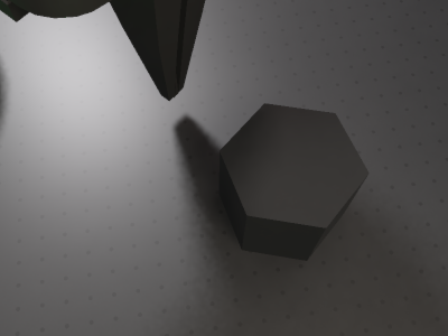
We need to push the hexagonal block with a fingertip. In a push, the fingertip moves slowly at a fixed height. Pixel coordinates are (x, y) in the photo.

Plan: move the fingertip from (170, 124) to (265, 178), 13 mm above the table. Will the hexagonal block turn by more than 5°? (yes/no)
no
